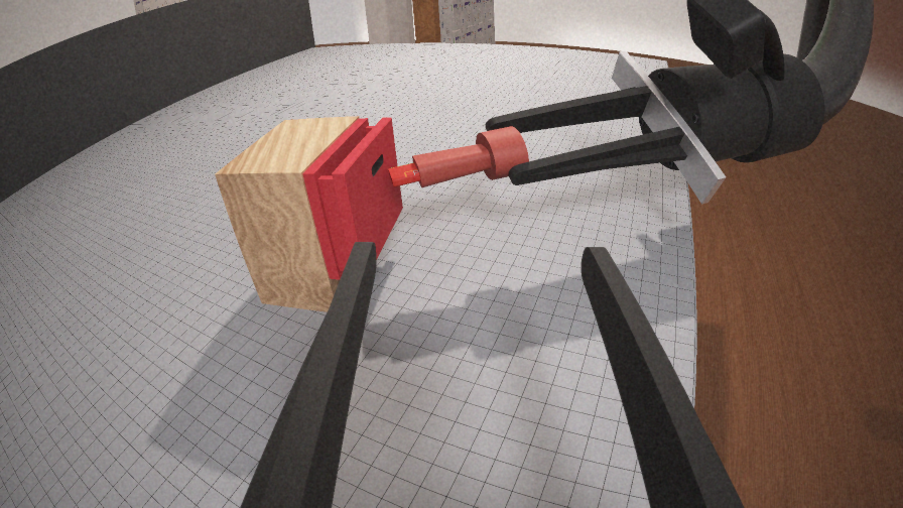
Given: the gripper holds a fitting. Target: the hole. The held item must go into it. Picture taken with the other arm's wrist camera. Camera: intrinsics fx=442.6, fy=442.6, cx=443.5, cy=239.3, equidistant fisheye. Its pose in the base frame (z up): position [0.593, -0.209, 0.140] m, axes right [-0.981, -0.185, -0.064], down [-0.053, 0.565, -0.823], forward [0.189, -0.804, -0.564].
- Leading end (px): [390, 177]
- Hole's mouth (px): [377, 165]
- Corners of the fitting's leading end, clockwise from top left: [388, 168], [392, 179], [393, 187], [389, 176]
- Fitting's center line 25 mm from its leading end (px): [442, 165]
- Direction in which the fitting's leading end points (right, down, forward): [-0.96, 0.24, -0.13]
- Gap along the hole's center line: 0.36 cm
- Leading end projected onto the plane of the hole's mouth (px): [383, 177]
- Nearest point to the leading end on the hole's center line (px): [385, 165]
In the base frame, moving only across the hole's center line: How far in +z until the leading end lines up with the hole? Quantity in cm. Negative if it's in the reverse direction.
0.90
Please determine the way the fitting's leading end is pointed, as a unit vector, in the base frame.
[0.91, 0.42, -0.07]
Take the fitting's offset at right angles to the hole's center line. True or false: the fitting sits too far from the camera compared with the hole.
True
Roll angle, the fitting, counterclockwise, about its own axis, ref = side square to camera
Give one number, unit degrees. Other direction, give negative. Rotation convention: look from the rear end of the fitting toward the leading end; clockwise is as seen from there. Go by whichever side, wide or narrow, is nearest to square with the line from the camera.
21.9
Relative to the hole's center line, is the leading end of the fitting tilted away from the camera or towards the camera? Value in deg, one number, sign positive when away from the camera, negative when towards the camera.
-20.9
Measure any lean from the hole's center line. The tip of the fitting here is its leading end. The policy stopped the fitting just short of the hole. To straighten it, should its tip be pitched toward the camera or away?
Its tip should be pitched away from the camera.
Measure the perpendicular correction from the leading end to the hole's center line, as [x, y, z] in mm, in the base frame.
[0.0, 5.1, 9.0]
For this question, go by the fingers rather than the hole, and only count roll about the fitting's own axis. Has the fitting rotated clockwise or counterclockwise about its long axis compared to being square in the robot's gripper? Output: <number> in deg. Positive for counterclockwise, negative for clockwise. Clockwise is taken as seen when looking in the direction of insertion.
-28.4
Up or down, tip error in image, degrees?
Down 14.2°
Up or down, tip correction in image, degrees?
Up 14.2°
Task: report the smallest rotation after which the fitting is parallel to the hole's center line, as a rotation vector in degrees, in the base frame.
[0, -4, -25]
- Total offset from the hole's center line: 1.03 cm
